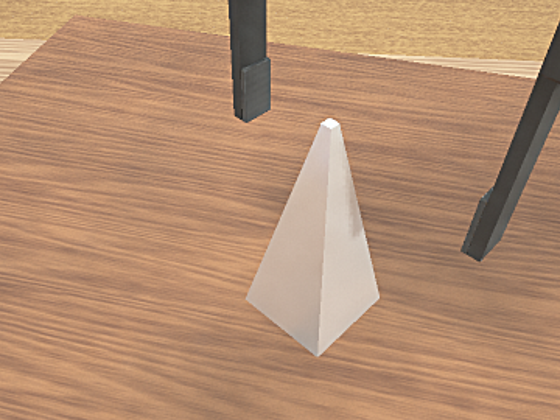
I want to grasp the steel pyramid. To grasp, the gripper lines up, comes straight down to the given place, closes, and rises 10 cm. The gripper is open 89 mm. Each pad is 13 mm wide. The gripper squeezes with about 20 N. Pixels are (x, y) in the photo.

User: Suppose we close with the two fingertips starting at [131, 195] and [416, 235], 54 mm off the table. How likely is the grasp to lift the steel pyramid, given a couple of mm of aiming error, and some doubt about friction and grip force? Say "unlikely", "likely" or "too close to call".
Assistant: unlikely
